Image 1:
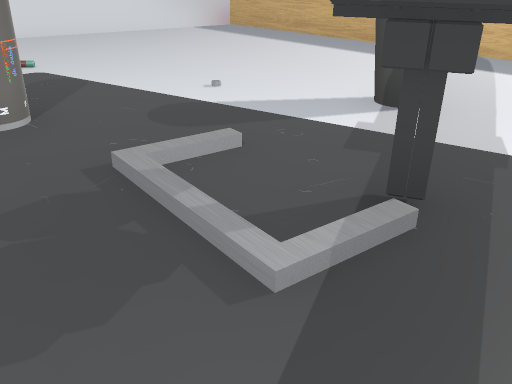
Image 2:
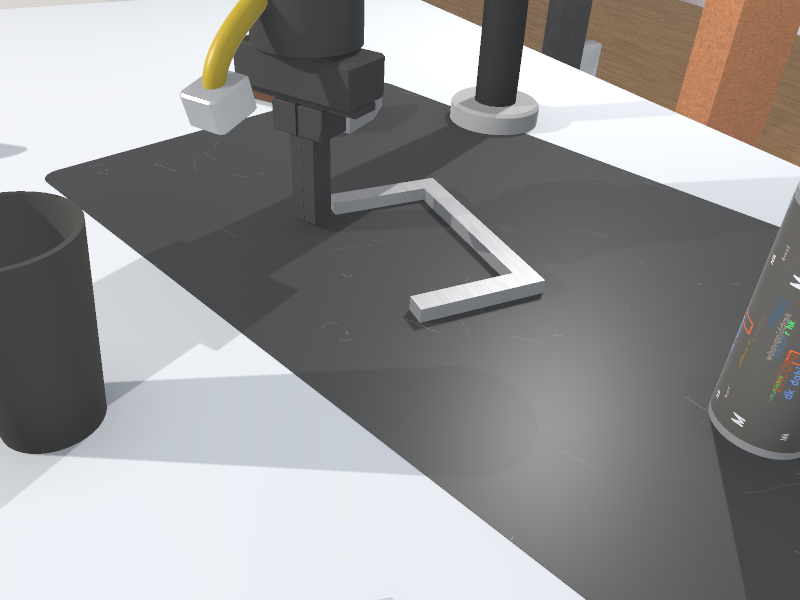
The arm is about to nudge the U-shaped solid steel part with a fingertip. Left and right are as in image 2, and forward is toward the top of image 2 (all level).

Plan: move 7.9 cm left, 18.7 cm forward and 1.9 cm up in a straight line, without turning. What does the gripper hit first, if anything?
Nothing
